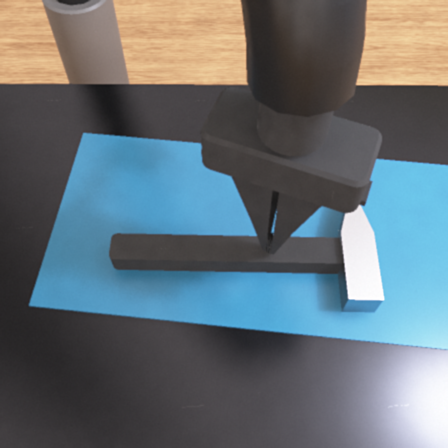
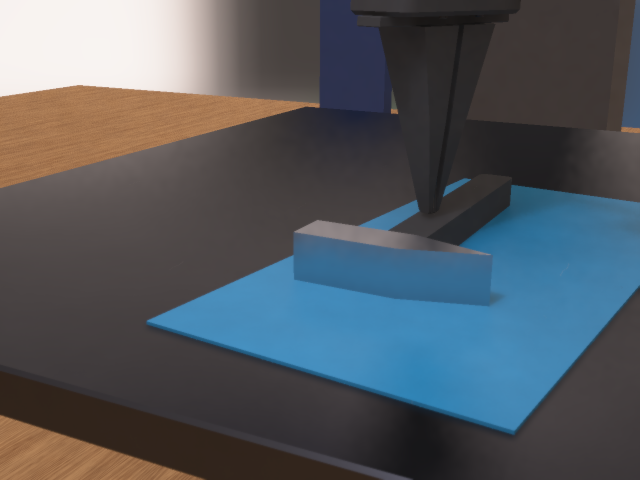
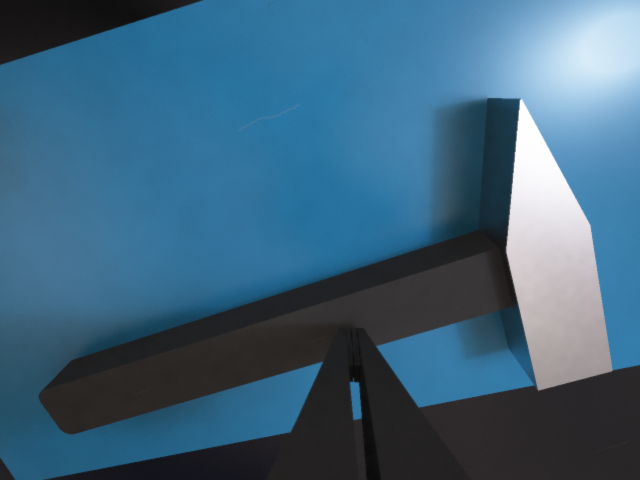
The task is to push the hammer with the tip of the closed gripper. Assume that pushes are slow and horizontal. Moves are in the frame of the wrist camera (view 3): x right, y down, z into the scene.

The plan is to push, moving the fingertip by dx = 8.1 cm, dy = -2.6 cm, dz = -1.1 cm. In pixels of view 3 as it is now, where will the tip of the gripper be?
(562, 273)

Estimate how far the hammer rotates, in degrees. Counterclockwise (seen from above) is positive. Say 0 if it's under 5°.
0
